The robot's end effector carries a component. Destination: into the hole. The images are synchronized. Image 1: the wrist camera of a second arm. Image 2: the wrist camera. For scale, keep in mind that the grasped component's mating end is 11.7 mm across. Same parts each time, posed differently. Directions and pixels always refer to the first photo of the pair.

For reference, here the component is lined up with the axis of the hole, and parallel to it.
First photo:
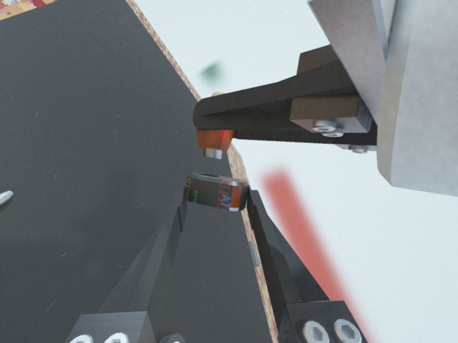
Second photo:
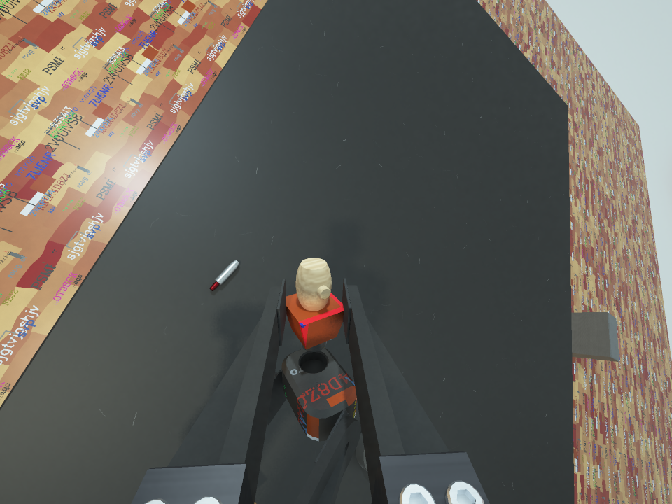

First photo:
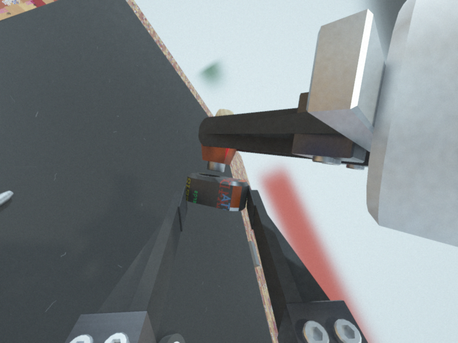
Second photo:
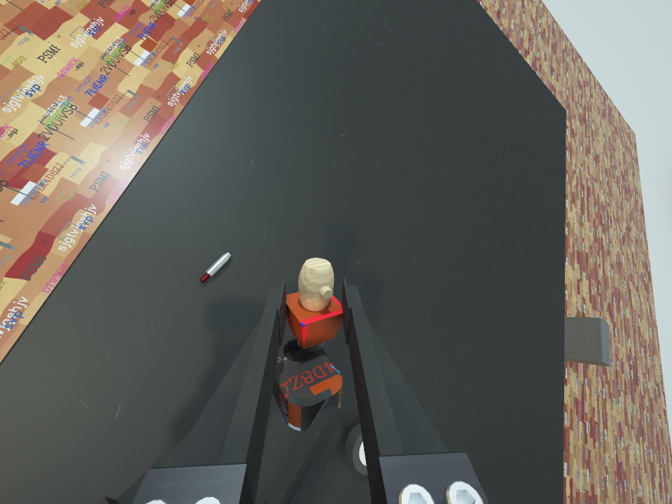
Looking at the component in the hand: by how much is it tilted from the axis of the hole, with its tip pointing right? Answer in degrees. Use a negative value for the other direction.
-2
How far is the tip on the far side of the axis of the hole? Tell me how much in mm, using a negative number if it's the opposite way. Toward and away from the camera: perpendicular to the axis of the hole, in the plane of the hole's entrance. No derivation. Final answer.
4.1
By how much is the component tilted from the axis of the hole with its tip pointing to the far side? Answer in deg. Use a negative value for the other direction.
-2

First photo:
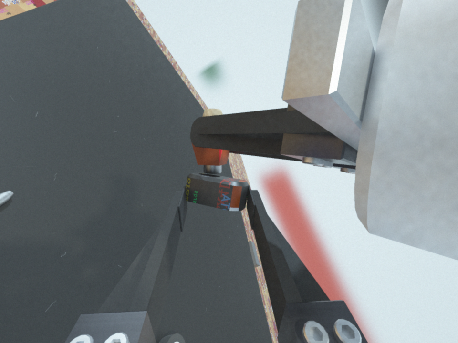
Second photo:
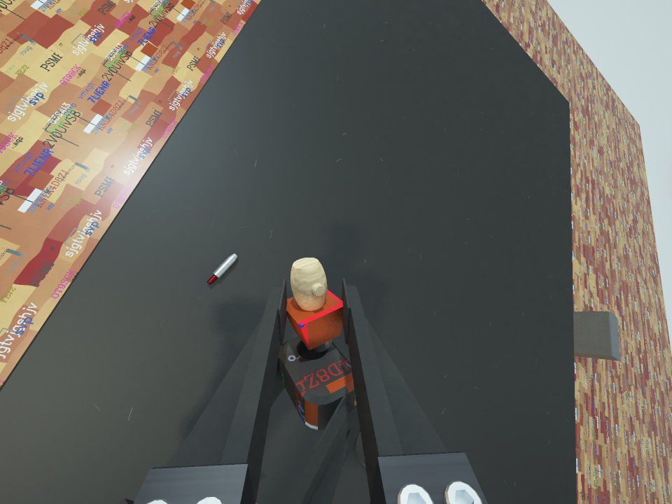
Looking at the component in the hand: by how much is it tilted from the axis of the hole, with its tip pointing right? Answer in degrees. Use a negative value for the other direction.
8
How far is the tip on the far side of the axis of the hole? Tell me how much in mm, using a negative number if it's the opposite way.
2.4
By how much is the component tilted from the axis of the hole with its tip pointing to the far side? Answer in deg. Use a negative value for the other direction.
3

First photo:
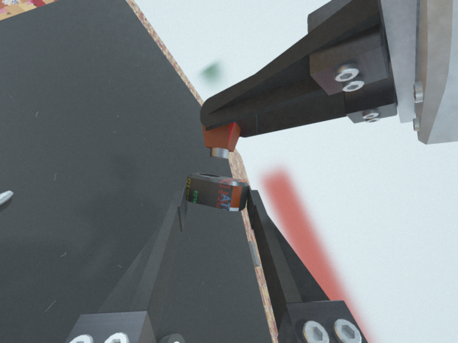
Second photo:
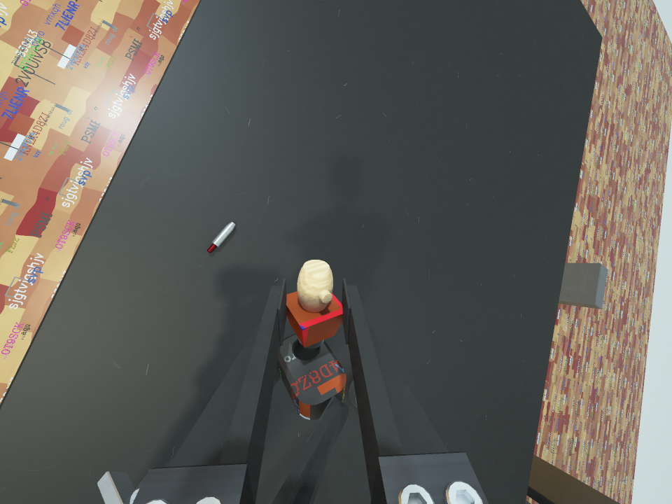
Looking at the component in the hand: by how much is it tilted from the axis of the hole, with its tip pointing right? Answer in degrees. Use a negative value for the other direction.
1
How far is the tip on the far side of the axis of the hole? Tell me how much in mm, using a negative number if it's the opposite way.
-0.9
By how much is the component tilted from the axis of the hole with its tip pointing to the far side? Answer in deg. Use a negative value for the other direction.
-6

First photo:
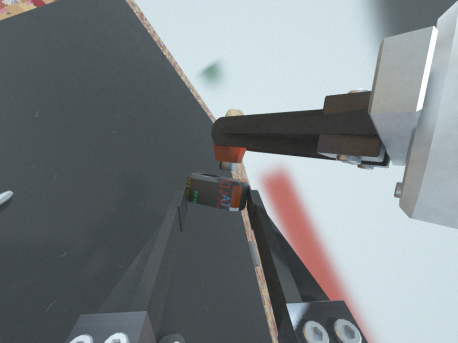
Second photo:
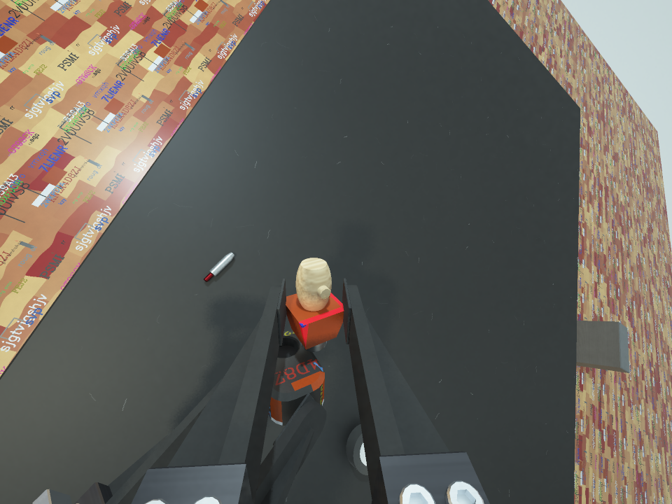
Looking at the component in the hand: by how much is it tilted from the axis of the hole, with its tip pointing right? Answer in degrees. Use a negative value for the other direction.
1
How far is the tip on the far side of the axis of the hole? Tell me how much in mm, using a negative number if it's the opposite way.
7.4
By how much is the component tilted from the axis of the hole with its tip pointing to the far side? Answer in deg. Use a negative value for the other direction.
1
